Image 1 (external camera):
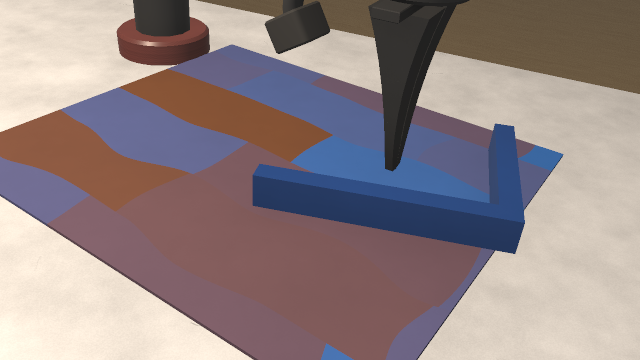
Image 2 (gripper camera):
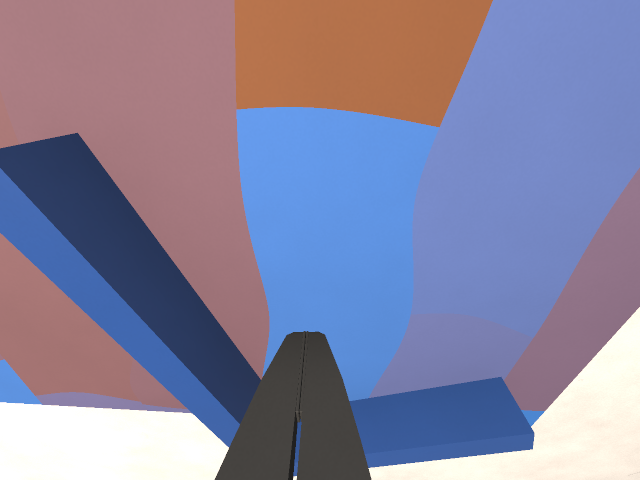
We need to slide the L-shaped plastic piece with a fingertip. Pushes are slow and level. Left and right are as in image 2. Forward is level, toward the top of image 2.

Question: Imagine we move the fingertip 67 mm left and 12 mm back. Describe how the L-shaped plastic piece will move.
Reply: It slides, and turns counterclockwise by about 15° (seen from above).
